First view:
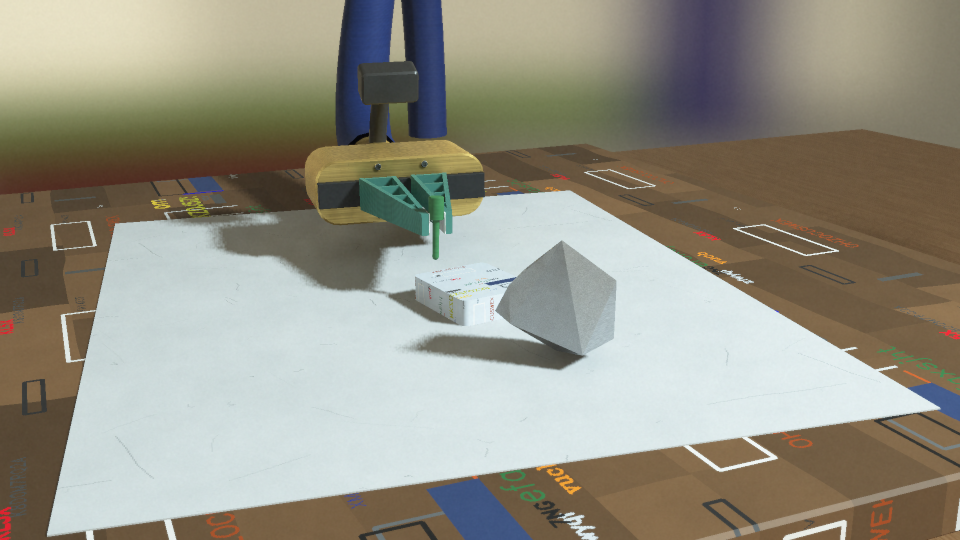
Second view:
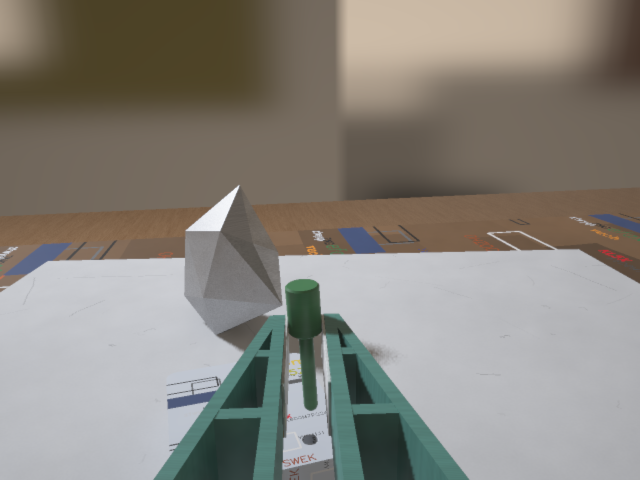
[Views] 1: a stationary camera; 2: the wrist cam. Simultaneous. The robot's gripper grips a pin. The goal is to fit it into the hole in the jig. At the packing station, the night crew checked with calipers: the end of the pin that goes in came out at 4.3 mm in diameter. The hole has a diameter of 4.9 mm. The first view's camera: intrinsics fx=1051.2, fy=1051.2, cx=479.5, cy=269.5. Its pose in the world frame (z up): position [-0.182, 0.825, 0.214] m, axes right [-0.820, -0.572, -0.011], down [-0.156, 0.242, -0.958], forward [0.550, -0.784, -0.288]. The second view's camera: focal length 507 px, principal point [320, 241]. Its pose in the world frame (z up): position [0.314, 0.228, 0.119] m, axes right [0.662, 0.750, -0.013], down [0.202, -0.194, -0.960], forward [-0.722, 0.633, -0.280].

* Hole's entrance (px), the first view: [436, 275]
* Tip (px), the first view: [435, 259]
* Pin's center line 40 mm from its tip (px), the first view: [436, 198]
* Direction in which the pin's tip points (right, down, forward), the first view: [-0.02, 0.97, 0.25]
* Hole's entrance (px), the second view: [310, 439]
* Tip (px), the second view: [311, 409]
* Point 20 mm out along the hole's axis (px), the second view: [309, 382]
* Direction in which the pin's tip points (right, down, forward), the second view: [0.06, 0.95, 0.31]
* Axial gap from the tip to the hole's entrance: 10.7 mm
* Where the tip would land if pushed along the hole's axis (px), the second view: [311, 439]
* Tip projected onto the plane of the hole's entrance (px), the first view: [435, 275]
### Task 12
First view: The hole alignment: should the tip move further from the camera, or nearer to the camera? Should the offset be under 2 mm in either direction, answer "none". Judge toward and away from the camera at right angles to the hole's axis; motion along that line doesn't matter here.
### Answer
none
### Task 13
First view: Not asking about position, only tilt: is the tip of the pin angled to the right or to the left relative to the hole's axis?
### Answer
Left
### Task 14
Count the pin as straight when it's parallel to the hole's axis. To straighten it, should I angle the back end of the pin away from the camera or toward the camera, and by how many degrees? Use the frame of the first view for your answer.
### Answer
Toward the camera, 2 degrees
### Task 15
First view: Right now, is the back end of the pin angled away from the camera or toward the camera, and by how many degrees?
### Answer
Away from the camera, 2 degrees
